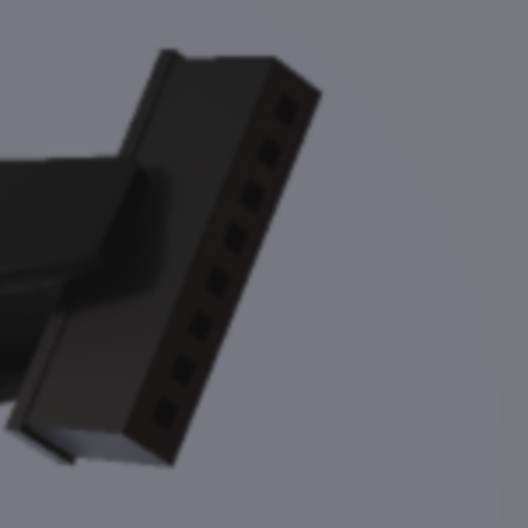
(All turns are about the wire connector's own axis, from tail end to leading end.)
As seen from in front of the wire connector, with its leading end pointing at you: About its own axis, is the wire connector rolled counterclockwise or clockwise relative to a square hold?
counterclockwise
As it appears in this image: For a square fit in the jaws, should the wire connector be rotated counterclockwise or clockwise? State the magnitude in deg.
11.0° clockwise
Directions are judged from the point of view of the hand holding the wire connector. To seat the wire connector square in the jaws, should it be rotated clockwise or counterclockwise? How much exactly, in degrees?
11.0° counterclockwise
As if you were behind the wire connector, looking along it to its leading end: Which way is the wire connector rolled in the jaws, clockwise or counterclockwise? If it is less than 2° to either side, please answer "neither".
clockwise
